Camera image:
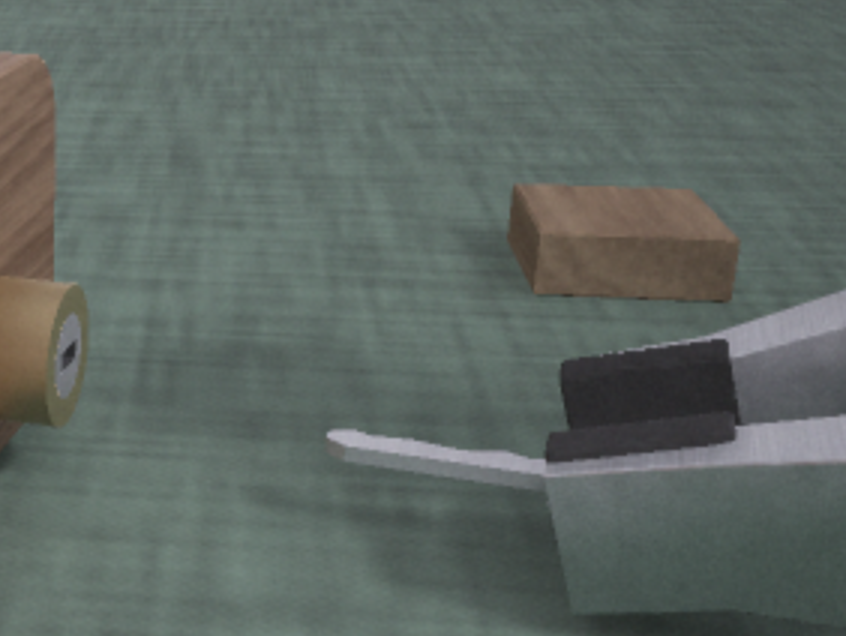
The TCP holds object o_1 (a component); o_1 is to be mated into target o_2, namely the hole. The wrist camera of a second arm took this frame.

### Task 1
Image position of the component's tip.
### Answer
x=326, y=441

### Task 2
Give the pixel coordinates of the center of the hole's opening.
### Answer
x=68, y=356

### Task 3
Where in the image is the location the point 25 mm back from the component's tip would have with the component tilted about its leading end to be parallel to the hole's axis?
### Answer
x=514, y=466

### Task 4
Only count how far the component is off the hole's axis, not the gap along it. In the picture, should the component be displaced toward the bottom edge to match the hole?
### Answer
No

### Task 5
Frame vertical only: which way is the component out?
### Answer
Toward the bottom

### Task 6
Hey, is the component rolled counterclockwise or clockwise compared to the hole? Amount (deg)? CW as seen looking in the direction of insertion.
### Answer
Hard to tell from this view: somewhere between 23° clockwise and 8° counterclockwise. A closer look or another angle would help.

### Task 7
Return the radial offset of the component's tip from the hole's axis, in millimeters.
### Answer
8 mm
